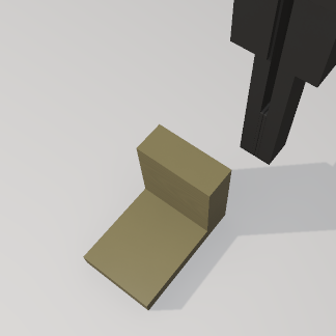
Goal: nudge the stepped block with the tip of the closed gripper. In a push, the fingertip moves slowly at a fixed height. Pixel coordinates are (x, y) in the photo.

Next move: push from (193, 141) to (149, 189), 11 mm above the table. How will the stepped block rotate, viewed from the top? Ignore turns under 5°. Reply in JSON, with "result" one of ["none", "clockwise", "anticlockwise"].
{"result": "anticlockwise"}
